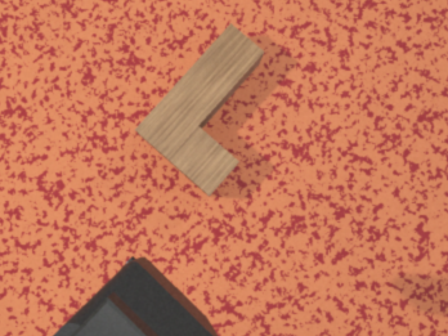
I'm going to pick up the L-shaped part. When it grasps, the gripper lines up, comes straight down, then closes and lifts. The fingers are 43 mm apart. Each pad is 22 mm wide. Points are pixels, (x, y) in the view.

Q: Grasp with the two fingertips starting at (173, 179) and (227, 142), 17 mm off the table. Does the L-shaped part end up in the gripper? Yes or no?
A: Yes
